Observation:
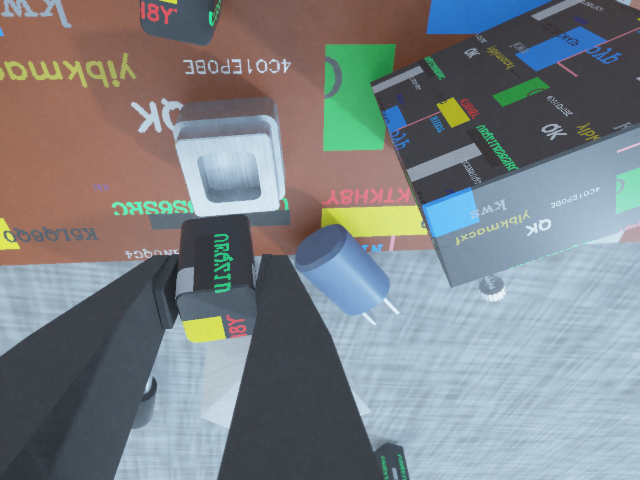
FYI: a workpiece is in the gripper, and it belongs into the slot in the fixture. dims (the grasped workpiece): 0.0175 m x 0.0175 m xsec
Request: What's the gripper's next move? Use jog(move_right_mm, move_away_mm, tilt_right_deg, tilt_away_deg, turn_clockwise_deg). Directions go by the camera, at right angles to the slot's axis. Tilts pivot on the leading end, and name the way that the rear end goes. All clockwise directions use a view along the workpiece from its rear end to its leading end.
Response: jog(0.4, 0.1, -6, 1, -3)
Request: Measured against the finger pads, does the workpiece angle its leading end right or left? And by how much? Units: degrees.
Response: 10° left
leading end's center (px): (219, 241)
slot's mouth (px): (230, 178)
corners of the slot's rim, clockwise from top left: (194, 155), (254, 150), (262, 199), (207, 203)
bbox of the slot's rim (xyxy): [194, 150, 262, 203]
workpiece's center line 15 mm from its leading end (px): (220, 281)
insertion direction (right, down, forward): [-0.07, -0.65, 0.76]
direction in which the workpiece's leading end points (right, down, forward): [-0.18, -0.64, 0.74]
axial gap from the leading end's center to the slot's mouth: 31.8 mm
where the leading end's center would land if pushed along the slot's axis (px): (229, 177)
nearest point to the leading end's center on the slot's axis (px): (220, 241)
